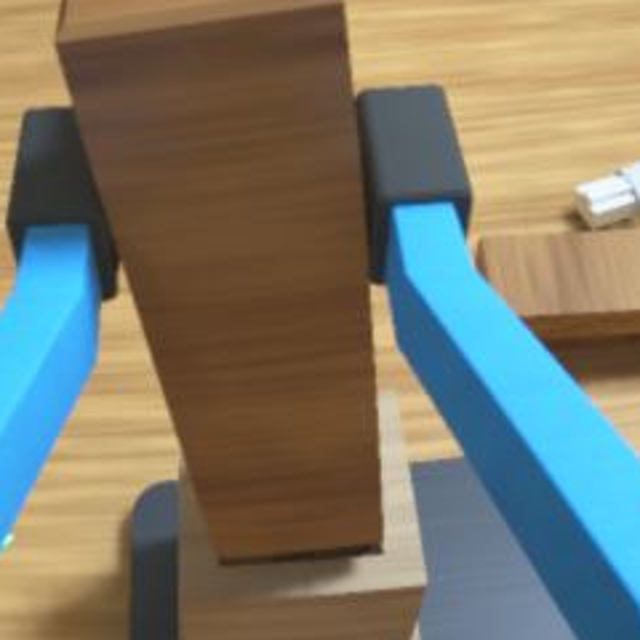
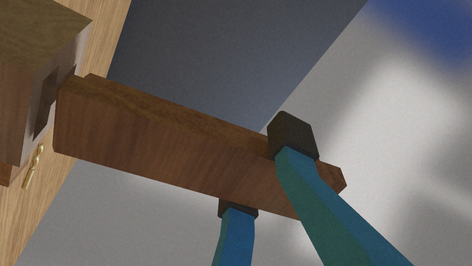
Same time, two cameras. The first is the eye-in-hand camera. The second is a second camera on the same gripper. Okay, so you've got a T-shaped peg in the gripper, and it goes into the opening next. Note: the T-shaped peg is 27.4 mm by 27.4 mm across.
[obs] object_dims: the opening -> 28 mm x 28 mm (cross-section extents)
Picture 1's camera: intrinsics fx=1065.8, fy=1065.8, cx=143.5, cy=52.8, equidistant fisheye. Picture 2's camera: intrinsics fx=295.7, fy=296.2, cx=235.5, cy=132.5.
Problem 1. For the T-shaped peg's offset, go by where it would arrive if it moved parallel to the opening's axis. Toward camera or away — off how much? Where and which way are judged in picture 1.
1.4 mm toward the camera.
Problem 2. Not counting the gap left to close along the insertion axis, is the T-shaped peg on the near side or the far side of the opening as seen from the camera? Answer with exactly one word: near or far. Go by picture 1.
near
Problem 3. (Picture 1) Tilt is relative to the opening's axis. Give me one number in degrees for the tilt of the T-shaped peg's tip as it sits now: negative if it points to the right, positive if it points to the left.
-6°
